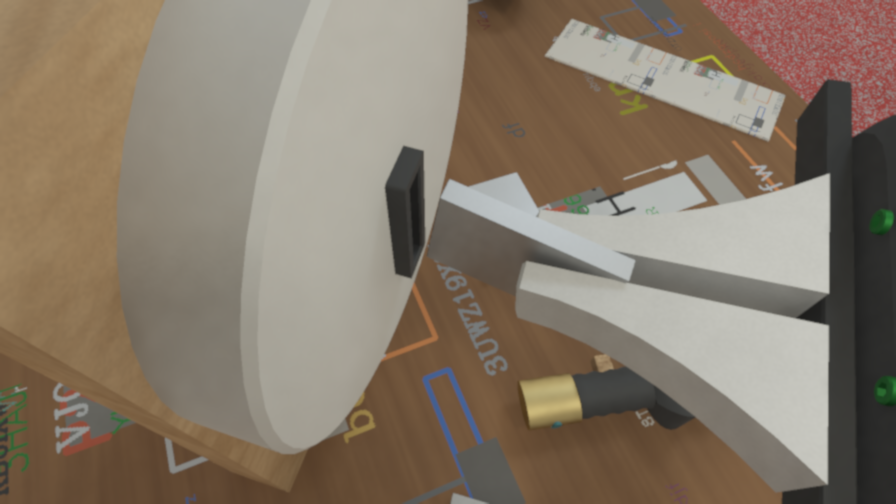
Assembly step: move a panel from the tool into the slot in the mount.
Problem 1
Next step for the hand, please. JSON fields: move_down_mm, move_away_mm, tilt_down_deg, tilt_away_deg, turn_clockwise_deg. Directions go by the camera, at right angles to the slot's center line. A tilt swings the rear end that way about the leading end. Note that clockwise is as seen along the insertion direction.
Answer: {"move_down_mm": 1.1, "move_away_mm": 1.9, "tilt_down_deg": -9, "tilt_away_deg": -4, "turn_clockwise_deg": 5}

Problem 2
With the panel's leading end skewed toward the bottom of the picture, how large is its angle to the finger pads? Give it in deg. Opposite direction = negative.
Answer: -6
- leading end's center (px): (436, 221)
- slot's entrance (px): (416, 221)
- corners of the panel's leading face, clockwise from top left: (449, 178), (433, 240), (426, 256), (439, 197)
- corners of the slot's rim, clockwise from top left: (419, 167), (421, 246), (414, 265), (410, 189)
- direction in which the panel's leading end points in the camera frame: [-0.91, -0.41, 0.06]
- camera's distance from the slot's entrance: 13.3 cm
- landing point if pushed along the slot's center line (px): (416, 216)
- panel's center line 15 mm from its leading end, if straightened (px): (496, 238)
